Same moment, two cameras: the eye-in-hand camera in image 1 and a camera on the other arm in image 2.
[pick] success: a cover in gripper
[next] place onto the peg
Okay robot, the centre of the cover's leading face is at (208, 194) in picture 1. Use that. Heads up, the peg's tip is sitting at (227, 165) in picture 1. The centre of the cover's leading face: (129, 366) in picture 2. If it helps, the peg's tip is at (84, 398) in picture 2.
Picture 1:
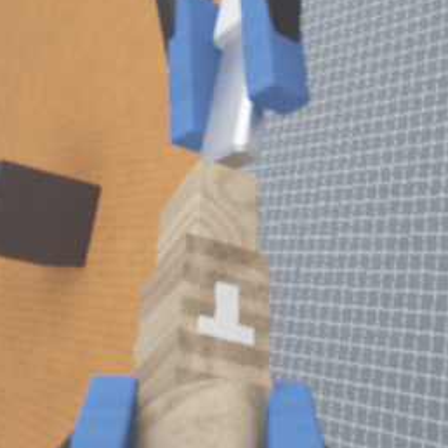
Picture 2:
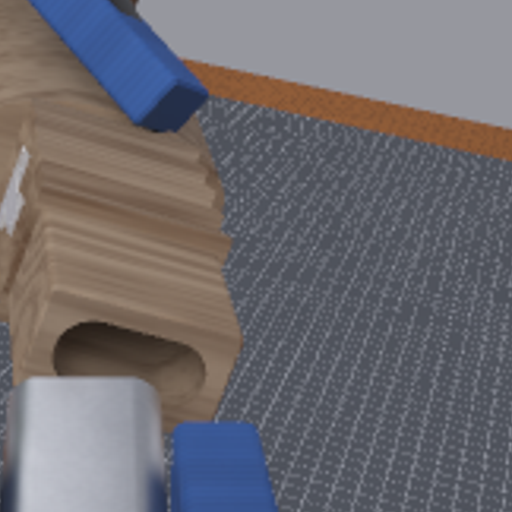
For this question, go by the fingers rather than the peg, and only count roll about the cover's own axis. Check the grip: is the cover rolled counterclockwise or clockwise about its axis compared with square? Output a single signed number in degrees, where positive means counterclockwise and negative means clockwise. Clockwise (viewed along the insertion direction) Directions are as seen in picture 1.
-22.3
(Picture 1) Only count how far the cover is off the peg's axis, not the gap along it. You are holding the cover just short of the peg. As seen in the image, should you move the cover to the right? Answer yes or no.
Yes
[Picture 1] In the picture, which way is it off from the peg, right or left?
left
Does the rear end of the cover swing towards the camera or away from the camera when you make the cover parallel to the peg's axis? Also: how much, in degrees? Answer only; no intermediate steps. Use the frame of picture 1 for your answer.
1.2° away
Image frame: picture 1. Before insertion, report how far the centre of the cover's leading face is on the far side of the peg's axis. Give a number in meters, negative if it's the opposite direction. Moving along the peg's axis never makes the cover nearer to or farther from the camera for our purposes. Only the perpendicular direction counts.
+0.004
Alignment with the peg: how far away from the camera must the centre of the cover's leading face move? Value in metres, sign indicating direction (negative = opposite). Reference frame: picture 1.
-0.004
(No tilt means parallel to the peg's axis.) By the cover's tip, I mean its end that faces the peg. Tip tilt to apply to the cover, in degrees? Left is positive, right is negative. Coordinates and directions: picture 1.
-6.9°
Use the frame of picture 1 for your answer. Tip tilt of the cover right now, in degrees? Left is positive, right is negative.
+6.9°
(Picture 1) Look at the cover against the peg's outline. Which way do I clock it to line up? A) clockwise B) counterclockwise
A
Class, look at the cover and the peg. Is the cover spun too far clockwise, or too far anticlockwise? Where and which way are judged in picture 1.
anticlockwise
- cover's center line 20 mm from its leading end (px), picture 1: (202, 291)
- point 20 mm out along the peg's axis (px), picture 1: (209, 257)
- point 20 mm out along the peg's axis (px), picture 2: (86, 274)
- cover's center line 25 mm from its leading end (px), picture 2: (105, 240)
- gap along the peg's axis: 0.005 m
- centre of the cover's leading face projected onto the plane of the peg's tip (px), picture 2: (130, 400)
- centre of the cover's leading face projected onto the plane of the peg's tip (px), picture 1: (212, 173)
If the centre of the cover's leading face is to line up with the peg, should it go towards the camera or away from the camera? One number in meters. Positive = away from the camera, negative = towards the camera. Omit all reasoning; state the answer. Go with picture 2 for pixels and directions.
0.000
